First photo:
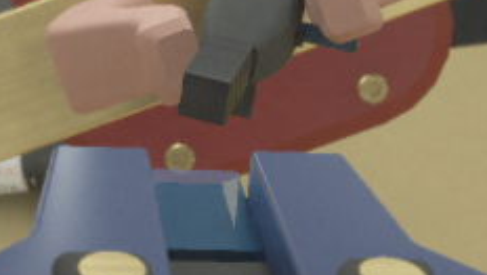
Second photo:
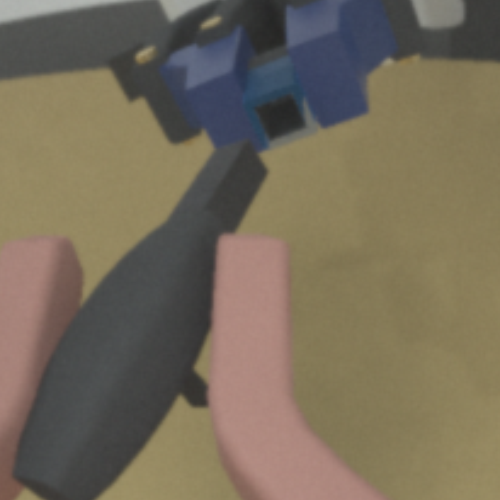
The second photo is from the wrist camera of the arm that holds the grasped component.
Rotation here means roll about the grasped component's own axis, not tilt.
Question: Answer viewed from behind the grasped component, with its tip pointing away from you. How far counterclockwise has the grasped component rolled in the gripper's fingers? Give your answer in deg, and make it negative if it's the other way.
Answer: 30
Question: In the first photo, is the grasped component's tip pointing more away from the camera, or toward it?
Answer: Toward
